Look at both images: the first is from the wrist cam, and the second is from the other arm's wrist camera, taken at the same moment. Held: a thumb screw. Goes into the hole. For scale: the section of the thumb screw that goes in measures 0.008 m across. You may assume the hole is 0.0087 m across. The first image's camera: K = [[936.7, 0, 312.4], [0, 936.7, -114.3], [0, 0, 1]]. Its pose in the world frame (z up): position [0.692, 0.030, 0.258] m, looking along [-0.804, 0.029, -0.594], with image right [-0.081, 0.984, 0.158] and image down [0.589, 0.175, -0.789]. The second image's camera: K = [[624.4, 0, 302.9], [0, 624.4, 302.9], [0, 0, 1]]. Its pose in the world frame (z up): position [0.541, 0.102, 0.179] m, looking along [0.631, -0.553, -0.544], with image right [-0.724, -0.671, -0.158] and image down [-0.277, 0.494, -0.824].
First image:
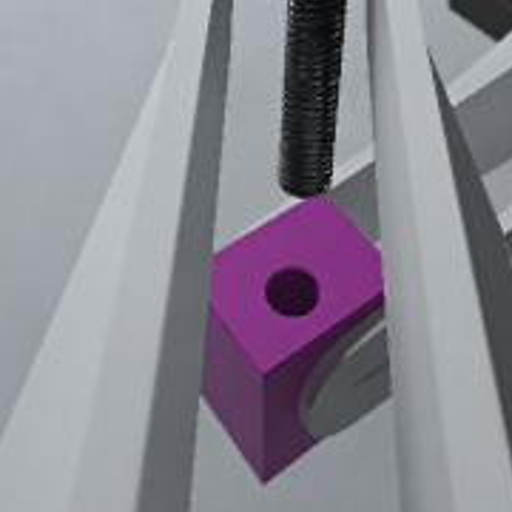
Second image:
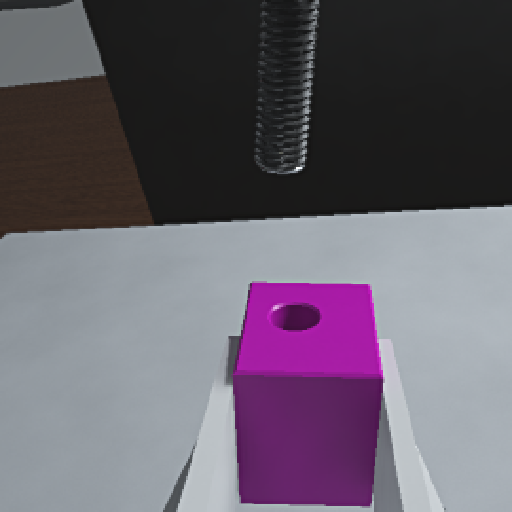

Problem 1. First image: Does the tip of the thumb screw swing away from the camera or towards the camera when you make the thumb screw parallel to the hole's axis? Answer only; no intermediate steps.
Away
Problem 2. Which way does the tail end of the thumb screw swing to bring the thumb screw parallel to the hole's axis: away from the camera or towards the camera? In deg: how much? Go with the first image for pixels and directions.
Towards, 7°
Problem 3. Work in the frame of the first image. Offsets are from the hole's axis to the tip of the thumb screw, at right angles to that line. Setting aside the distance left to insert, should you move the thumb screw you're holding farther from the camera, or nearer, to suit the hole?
Farther
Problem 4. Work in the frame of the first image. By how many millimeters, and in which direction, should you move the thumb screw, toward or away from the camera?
2.2 mm away from the camera
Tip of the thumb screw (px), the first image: x=304, y=181
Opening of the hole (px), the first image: x=293, y=291
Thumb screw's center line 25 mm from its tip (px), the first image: x=315, y=33
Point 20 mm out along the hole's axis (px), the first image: x=295, y=205
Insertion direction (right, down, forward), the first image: [-0.02, 0.86, 0.51]
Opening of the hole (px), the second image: x=294, y=315
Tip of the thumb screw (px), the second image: x=279, y=162
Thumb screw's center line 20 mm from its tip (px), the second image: x=288, y=24
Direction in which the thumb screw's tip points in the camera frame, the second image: [-0.08, 0.79, 0.61]
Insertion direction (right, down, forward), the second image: [-0.01, 0.85, 0.52]
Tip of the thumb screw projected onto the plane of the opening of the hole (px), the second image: x=280, y=314
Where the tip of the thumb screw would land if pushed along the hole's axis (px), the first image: x=301, y=303
